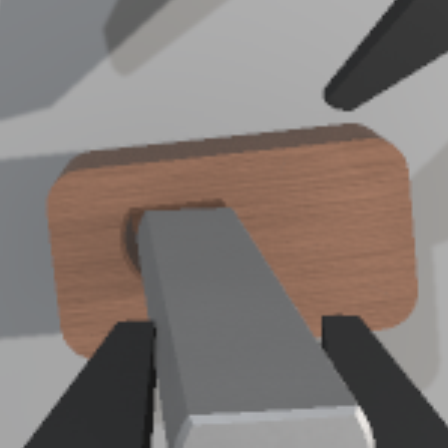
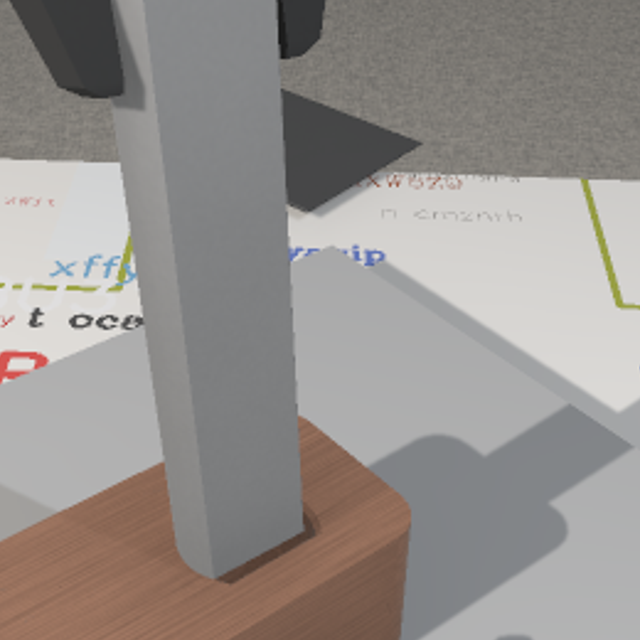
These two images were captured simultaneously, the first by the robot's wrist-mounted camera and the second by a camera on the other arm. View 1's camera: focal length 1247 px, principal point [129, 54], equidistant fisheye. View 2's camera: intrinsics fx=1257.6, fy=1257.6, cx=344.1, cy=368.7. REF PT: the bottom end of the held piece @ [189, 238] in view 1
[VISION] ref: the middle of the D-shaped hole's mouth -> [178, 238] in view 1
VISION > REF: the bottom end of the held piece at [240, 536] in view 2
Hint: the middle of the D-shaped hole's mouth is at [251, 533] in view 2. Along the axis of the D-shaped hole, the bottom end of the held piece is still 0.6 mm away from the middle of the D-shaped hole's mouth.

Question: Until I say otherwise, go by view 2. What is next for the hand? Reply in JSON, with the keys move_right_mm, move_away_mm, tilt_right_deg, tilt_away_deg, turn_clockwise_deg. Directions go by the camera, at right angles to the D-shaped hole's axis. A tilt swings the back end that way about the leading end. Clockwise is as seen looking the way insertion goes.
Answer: {"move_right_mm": 1.4, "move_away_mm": 1.0, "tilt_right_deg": 3, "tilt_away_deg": 2, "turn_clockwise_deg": -4}
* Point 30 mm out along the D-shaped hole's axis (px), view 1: [177, 280]
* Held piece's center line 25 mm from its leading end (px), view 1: [201, 271]
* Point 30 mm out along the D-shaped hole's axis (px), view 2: [247, 350]
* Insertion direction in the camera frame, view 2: [-0.03, 0.79, 0.61]
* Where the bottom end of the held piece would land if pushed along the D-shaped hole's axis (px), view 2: [240, 539]
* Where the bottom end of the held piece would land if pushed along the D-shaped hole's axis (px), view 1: [189, 237]
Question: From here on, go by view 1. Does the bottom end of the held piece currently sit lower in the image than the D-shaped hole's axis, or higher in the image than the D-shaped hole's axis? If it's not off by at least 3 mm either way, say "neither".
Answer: neither
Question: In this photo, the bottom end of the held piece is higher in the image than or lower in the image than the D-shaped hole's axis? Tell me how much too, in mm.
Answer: 0 mm
